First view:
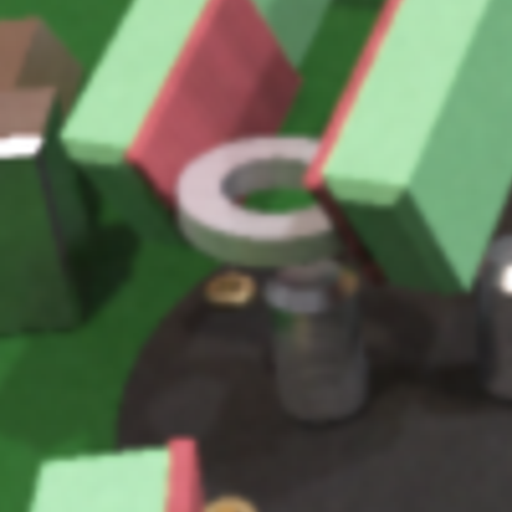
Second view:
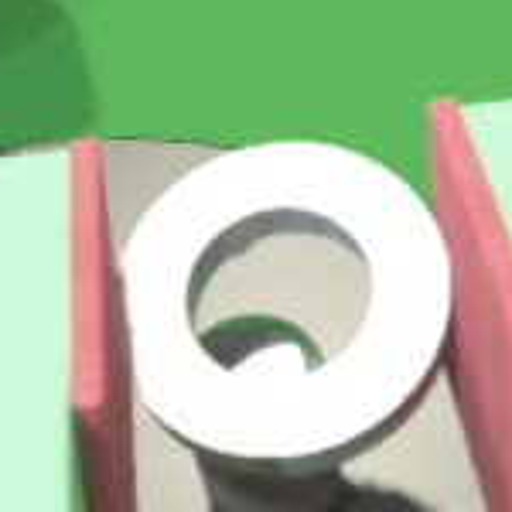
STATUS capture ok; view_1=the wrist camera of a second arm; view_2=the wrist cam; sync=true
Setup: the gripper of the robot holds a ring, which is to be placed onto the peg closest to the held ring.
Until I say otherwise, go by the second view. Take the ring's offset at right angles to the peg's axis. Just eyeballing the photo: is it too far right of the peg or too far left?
It's too far right.

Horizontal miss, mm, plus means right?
3 mm

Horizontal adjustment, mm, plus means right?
-3 mm

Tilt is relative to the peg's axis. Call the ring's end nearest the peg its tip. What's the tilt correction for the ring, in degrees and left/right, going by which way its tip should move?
5° left

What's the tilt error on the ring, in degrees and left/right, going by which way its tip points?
5° right

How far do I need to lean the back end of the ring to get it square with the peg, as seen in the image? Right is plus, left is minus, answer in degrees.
5°
